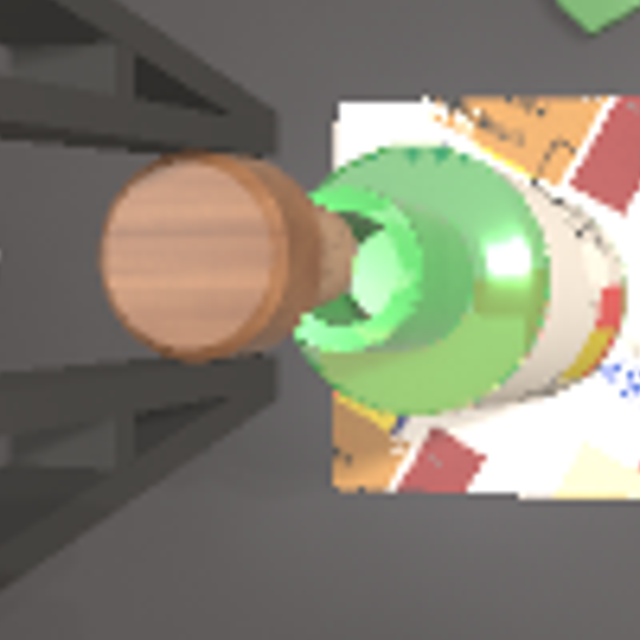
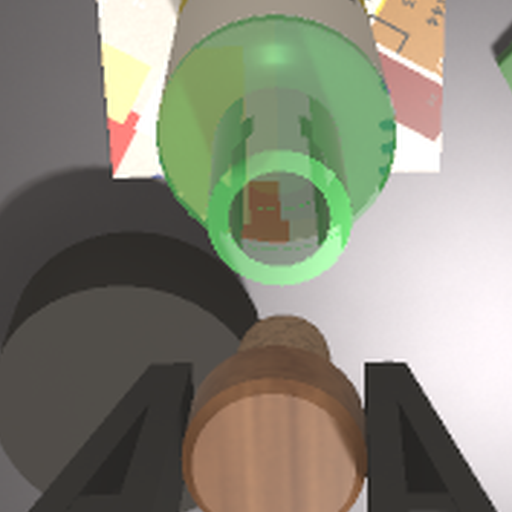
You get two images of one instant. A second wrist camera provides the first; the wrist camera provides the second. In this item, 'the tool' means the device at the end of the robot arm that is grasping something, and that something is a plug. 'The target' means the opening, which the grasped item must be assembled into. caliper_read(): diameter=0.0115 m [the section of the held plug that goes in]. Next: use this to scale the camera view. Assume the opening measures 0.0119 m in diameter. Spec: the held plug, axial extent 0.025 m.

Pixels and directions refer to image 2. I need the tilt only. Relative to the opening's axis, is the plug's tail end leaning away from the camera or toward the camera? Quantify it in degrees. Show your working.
Tip at (284, 356)
20 mm back along its center line: (276, 444)
If it were straight, that would be at (287, 459)
The difference has a component of 14.9 px toward the camera
At about 9.57 px/mm, that's 14.9 / 9.57 = 1.6 mm
Its tail end leans asin(1.6 / 20) = 5° that way, so its tip points away from the camera
=> 5 degrees toward
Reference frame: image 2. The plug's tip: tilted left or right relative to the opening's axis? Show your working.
Tip at (284, 356)
20 mm back along its center line: (276, 444)
If it were straight, that would be at (287, 459)
The difference has a component of 11.1 px left
At about 11.28 px/mm, that's 11.1 / 11.28 = 1.0 mm
Its tail end leans asin(1.0 / 20) = 3° that way, so its tip points right
=> Right
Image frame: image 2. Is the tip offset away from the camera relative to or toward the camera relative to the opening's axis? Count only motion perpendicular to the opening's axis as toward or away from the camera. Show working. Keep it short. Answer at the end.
Image 2: tip at (284, 356), opening at (279, 219)
Image 1: tip at (308, 256), opening at (342, 268)
Let g be the gap along the axis, d the offset away from image 2's camera, and s the offset to the right in image 2
s ≈ 0.0 mm
In image 2 it looks 13.8 mm out along the axis: 0.37 g + 0.93 d = 13.8
In image 1 it looks 3.2 mm out along the axis: 0.29 g - 0.95 d + 0.14 s = 3.2
Solving: g = 25.9 mm, d = 4.5 mm
=> Away
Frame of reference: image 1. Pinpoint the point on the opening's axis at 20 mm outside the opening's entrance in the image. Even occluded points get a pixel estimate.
(280, 259)
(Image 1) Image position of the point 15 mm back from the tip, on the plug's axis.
(237, 256)
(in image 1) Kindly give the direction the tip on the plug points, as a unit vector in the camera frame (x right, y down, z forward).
[0.37, 0.00, 0.93]
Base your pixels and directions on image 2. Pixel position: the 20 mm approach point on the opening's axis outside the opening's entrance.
(281, 291)
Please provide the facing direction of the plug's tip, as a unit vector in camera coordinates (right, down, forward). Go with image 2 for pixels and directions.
[0.00, -0.42, 0.91]
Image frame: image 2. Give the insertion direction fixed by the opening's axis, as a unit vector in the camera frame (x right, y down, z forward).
[-0.05, -0.49, 0.87]
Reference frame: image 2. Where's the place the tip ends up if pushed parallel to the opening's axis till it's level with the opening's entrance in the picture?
(280, 255)
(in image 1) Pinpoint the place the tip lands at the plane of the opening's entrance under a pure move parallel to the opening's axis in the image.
(385, 268)
